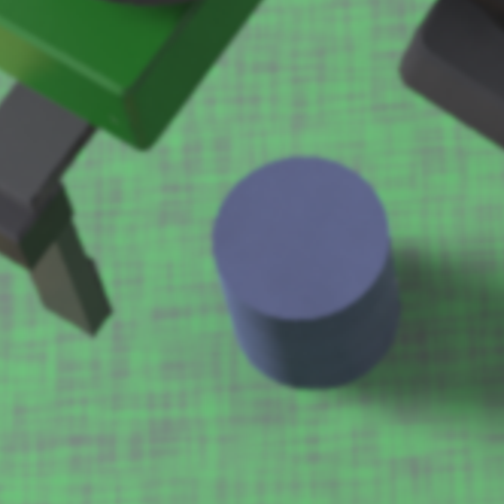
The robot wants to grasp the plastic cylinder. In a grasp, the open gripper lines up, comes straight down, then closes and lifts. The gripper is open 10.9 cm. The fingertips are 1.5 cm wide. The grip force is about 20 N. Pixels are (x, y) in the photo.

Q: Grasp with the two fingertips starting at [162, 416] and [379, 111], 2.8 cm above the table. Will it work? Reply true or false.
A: true
